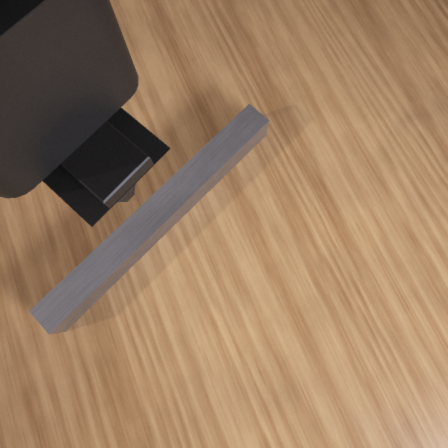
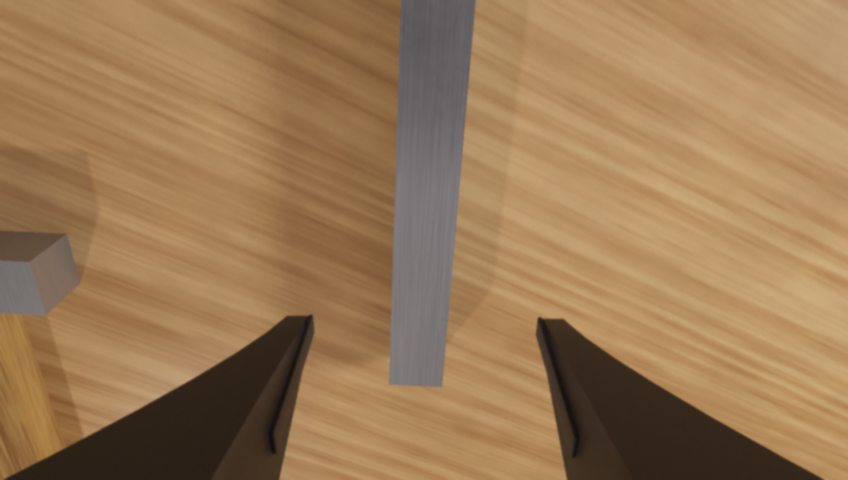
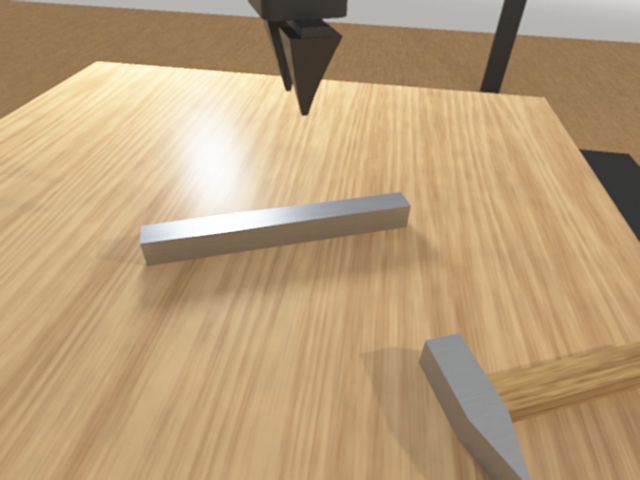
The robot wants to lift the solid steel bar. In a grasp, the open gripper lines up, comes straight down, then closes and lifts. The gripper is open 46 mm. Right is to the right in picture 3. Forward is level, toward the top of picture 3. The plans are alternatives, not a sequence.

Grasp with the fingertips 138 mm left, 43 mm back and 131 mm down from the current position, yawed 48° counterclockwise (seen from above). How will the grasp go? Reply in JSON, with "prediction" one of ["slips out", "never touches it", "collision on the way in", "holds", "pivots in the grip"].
{"prediction": "slips out"}

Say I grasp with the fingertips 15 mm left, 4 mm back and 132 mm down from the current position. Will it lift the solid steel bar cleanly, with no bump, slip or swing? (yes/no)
yes

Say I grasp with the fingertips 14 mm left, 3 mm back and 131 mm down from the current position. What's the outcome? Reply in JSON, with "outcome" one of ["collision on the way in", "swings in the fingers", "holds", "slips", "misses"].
{"outcome": "holds"}

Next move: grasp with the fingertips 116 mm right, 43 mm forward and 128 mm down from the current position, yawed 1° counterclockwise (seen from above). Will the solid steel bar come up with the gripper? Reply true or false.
false

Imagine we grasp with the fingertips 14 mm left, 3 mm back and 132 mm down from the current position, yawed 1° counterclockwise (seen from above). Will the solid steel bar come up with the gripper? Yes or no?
Yes
